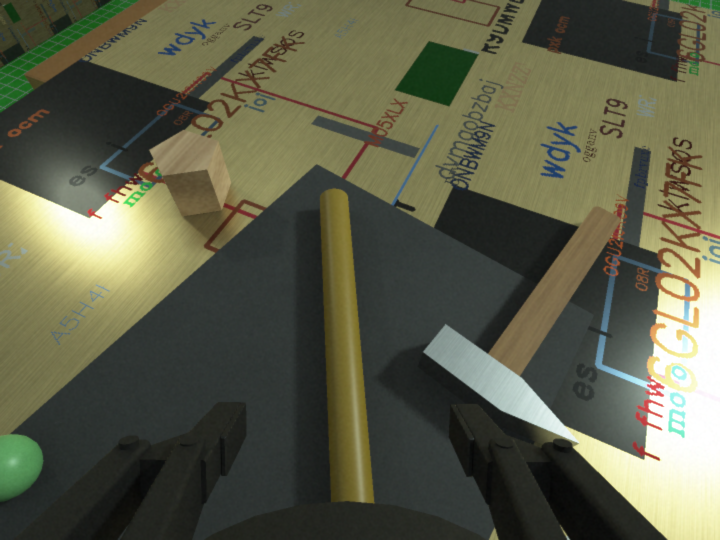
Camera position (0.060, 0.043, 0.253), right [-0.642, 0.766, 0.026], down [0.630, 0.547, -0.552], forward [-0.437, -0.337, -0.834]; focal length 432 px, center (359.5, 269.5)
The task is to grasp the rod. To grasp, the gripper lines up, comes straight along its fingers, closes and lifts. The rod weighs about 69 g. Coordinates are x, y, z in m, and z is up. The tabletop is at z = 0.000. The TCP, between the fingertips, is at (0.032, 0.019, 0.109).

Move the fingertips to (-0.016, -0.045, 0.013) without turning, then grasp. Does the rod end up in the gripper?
Yes

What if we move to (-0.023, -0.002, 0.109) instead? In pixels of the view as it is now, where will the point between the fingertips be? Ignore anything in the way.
(398, 279)

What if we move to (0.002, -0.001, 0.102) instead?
(359, 331)

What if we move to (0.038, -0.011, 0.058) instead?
(287, 415)

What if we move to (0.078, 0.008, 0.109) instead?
(213, 521)

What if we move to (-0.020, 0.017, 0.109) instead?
(434, 309)

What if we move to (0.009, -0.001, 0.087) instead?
(347, 357)

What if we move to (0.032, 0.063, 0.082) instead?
(446, 526)

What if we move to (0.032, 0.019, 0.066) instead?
(347, 447)
